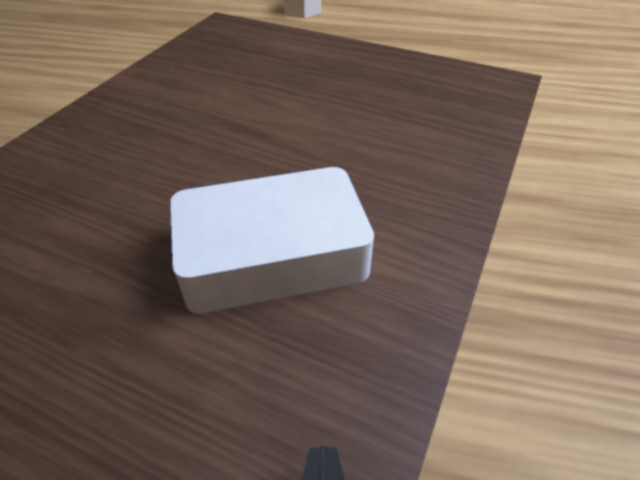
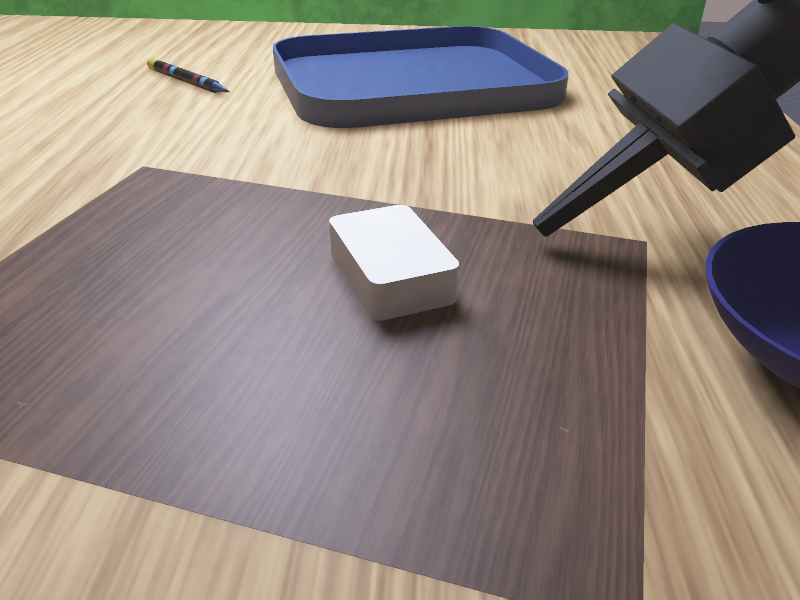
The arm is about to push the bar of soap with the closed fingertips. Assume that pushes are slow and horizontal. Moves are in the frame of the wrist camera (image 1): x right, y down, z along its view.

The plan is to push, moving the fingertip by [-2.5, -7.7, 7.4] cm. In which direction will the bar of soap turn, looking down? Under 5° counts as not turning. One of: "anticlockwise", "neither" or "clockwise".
neither
